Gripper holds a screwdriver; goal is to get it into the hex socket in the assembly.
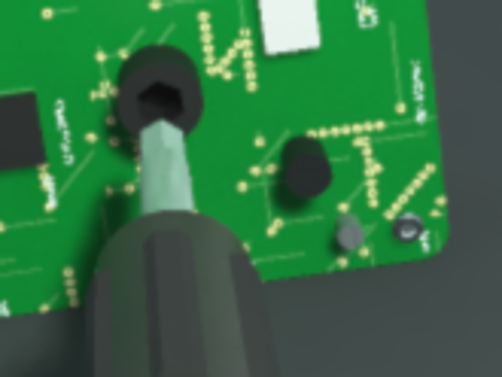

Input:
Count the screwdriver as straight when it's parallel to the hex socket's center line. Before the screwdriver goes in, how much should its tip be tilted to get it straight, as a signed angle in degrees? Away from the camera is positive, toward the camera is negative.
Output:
-3°

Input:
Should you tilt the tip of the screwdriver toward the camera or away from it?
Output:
toward

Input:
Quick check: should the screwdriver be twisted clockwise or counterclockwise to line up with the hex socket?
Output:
counterclockwise

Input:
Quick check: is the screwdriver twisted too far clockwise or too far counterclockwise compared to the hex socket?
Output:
clockwise

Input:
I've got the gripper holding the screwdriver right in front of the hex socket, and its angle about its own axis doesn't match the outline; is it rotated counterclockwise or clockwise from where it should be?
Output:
It's rotated 9° clockwise from where it should be.
